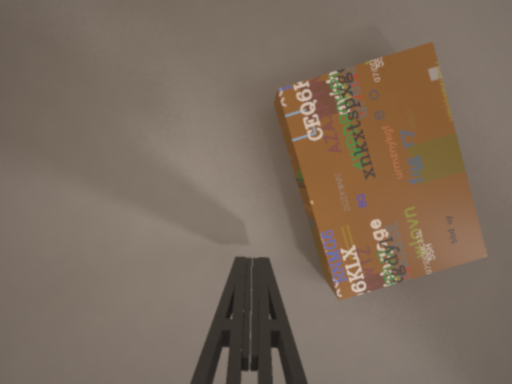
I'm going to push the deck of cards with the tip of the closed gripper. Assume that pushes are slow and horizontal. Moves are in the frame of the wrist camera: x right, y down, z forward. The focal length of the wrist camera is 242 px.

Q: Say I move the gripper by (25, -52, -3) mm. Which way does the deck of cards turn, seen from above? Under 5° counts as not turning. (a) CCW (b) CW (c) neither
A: b

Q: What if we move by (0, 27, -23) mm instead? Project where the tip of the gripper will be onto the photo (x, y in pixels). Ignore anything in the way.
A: (250, 374)

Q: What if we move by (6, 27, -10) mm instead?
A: (268, 346)

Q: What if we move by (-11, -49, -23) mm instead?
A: (216, 129)
